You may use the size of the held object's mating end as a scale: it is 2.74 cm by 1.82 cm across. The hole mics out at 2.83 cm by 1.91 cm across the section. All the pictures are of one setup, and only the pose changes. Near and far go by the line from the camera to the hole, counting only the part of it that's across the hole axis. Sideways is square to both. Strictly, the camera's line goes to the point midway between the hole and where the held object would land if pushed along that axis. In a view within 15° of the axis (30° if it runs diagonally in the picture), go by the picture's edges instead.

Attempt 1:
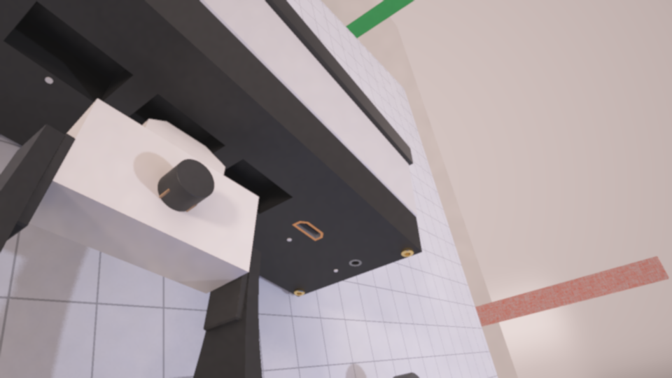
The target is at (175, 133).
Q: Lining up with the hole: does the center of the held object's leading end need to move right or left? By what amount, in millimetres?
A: Left, 2 mm

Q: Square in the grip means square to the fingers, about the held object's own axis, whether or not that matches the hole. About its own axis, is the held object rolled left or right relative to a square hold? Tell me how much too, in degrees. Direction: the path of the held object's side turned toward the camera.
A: Left, 5°

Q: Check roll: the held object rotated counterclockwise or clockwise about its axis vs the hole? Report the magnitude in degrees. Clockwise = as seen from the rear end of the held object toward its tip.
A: Counterclockwise, 5°
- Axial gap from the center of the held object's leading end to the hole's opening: 6 mm

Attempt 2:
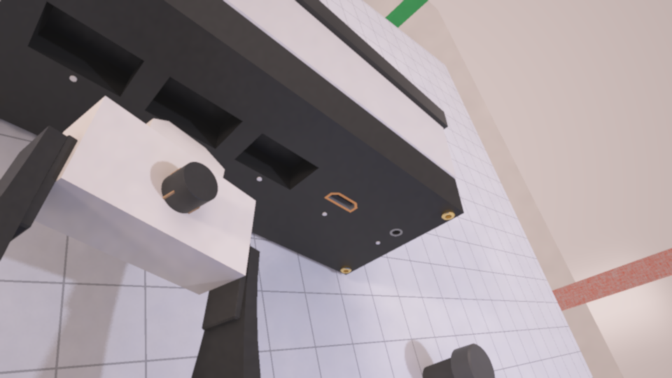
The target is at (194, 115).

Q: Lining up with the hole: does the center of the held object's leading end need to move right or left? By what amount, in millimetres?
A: Right, 3 mm

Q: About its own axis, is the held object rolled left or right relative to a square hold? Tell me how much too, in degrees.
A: 0°

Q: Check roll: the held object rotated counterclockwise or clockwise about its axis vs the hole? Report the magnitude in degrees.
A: Clockwise, 11°
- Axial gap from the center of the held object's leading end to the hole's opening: 15 mm

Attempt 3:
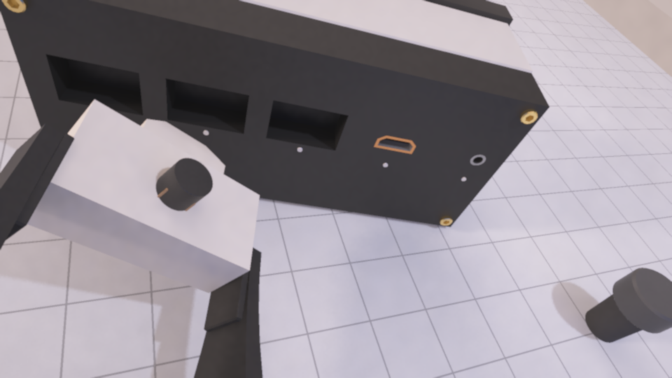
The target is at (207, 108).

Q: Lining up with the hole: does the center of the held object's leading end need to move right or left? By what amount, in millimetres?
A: Right, 6 mm

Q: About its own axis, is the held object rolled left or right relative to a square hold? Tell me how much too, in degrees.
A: Left, 7°

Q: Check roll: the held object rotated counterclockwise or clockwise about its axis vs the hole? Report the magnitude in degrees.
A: Clockwise, 32°
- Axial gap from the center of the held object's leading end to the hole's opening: 19 mm

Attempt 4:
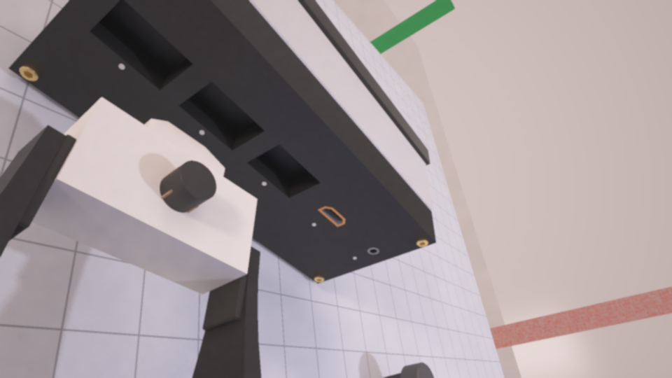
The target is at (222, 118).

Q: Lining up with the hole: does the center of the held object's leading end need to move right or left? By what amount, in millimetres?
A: Right, 11 mm

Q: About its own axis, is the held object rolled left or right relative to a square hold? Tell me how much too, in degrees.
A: Left, 2°

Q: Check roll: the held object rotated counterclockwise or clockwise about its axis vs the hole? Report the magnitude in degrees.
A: Counterclockwise, 2°
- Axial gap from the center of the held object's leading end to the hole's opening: 27 mm

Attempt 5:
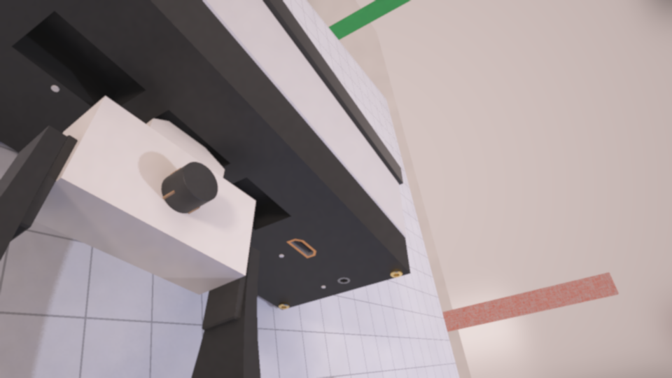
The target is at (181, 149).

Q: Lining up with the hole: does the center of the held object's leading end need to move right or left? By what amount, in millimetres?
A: Right, 2 mm

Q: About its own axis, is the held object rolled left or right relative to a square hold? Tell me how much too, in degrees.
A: 0°

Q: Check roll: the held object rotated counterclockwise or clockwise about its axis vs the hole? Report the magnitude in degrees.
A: Counterclockwise, 5°
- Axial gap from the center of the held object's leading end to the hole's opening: 0 mm

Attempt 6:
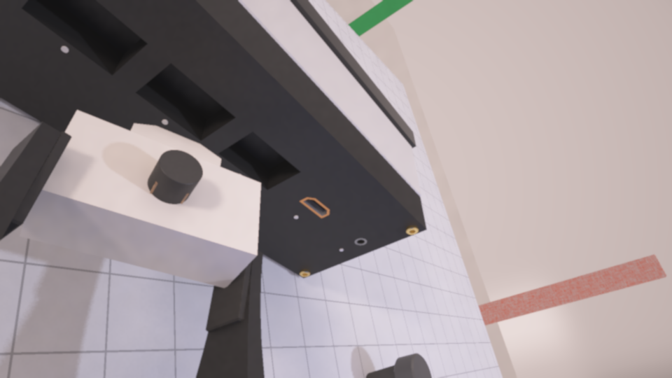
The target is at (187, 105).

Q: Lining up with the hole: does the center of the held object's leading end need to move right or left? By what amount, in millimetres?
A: 0 mm

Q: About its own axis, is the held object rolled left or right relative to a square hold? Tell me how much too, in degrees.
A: Left, 18°

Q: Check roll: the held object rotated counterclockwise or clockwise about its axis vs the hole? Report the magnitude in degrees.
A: Counterclockwise, 18°
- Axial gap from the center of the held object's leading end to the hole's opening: 16 mm

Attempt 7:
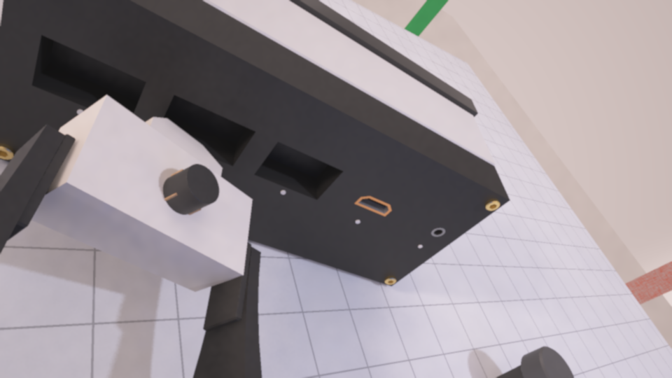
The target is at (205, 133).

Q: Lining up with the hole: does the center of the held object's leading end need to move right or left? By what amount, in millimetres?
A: Right, 9 mm

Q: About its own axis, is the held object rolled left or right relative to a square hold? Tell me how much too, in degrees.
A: Right, 3°

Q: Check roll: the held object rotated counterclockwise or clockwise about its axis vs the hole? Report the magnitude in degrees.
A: Clockwise, 23°
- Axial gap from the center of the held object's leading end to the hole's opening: 5 mm

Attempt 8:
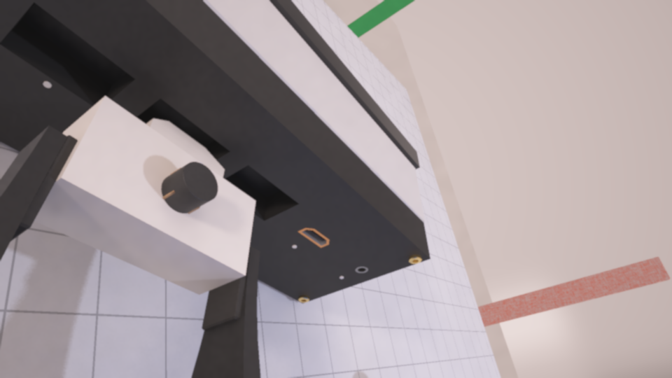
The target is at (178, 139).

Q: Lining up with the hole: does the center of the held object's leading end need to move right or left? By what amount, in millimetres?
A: 0 mm

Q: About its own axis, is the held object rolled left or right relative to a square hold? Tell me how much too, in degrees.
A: 0°

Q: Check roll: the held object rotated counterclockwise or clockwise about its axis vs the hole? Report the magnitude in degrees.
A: 0°
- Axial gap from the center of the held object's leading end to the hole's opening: 1 mm
